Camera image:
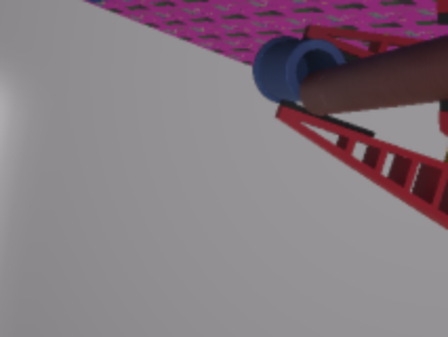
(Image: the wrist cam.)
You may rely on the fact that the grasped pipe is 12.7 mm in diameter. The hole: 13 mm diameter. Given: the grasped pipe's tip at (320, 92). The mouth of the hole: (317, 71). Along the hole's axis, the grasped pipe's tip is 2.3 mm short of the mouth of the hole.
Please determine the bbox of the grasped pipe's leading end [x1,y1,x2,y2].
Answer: [299, 70, 341, 115]
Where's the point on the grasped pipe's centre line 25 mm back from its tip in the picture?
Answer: (353, 86)
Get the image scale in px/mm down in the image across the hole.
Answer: 3.5
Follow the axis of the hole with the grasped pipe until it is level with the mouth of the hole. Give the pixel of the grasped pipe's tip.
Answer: (317, 92)
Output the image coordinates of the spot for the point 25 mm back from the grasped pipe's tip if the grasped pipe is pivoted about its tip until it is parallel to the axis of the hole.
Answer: (355, 97)
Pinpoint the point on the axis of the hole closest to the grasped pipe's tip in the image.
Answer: (320, 71)
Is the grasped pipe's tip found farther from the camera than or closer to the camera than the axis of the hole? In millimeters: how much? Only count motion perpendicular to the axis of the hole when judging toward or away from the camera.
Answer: 0.7 mm farther
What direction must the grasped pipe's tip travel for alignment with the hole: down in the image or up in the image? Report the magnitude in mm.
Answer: 5.9 mm up
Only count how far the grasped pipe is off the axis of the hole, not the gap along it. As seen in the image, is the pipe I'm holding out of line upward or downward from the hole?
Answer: downward
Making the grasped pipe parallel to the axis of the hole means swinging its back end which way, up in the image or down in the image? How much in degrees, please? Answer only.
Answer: 6° down
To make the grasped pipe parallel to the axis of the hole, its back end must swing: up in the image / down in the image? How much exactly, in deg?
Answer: 6° down
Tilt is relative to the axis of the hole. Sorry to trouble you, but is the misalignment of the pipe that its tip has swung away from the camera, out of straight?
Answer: Yes
